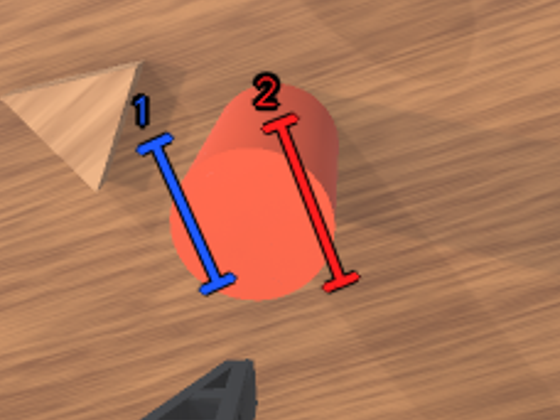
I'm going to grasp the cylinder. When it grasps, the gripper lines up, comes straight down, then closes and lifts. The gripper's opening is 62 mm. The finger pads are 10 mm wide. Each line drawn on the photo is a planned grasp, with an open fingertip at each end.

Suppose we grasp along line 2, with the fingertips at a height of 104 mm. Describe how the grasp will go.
The fingers miss it, and close on air.
